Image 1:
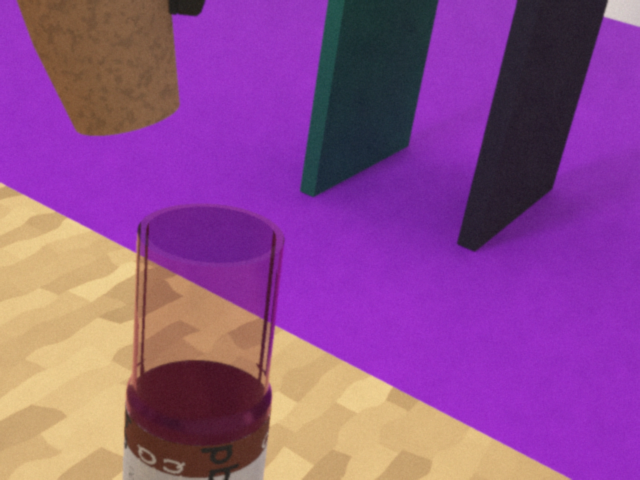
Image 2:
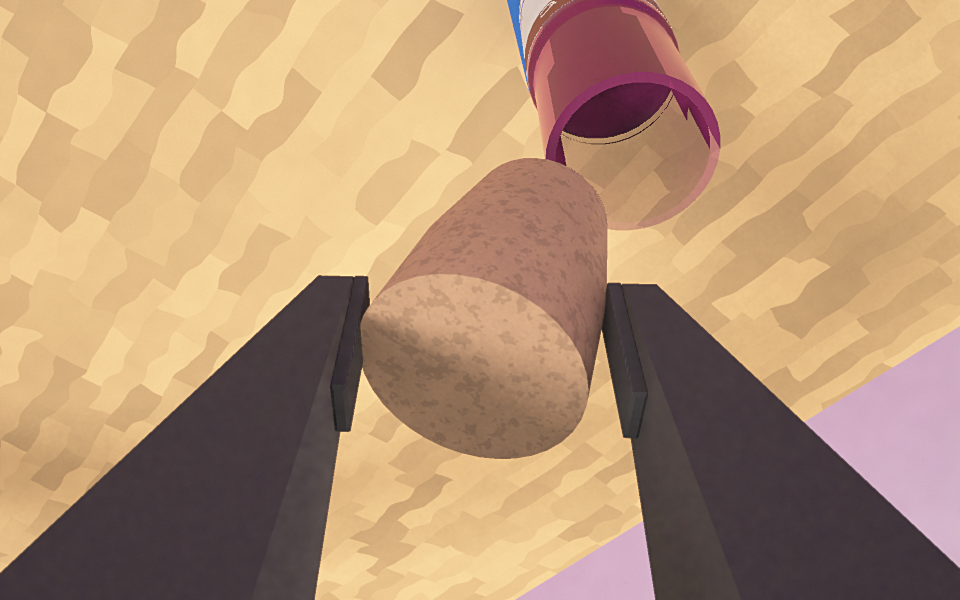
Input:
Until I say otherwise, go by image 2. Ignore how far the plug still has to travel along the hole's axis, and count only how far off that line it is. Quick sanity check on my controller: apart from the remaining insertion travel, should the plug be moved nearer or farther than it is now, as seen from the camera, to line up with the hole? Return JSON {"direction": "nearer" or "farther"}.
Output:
{"direction": "farther"}
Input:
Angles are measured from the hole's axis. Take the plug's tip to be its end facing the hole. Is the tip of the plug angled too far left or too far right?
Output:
Too far right
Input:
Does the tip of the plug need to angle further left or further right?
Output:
Further left
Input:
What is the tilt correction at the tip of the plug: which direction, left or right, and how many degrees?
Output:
Left, 16.0°
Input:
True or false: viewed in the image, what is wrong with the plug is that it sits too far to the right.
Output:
False
